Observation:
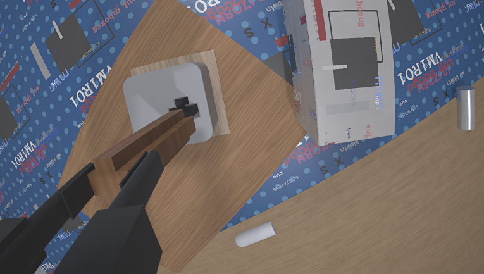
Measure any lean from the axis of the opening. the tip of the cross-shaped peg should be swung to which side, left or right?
left
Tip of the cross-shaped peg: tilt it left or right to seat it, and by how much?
Left by 6°
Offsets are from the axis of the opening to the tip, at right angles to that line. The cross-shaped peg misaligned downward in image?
Yes
